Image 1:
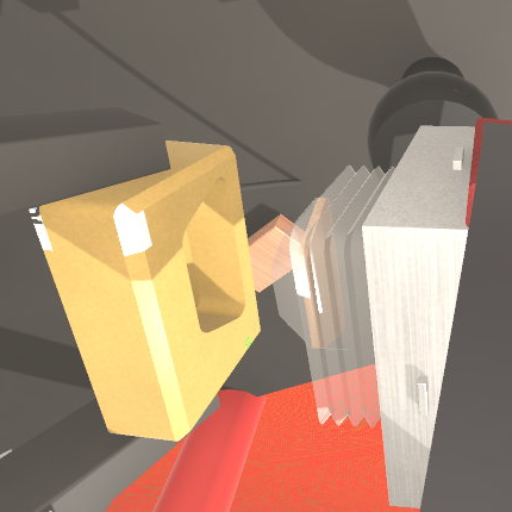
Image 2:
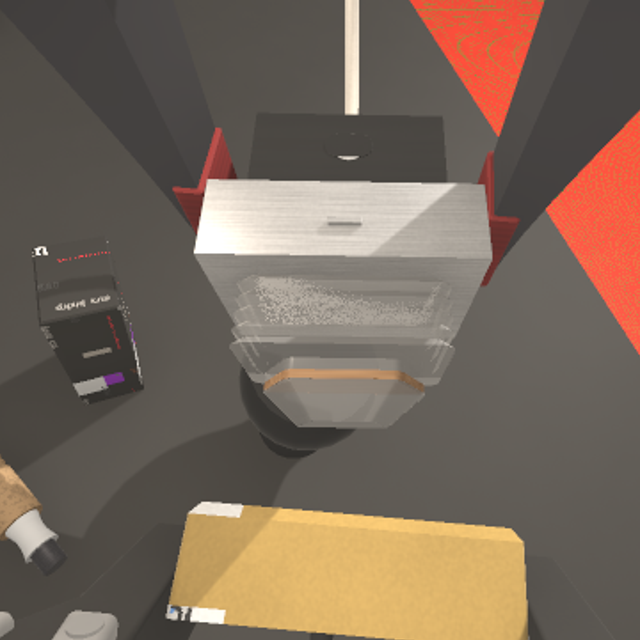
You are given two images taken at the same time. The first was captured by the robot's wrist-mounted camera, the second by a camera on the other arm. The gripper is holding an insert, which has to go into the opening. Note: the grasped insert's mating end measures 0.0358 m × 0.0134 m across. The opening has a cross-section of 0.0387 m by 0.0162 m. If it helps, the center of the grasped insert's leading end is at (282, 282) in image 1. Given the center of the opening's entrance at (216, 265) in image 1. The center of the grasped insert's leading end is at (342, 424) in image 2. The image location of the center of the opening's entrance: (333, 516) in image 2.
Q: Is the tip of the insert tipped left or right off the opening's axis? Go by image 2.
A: right

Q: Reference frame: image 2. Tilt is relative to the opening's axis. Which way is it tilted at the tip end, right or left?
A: right

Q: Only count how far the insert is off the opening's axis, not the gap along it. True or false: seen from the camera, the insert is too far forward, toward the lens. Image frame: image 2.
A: True

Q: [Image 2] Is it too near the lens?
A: Yes

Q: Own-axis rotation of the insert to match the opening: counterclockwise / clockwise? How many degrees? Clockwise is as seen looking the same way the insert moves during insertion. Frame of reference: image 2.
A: 0°

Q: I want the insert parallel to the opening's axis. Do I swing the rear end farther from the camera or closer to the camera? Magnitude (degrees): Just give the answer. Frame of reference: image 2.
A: 0°
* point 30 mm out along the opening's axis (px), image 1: (345, 278)
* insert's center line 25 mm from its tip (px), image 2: (345, 312)
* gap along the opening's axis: 17.1 mm
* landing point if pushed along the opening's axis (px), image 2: (333, 515)
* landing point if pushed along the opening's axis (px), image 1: (207, 274)

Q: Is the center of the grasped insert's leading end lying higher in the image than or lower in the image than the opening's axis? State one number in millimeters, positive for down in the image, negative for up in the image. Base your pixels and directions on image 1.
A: +2.1

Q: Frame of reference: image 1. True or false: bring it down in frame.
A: False
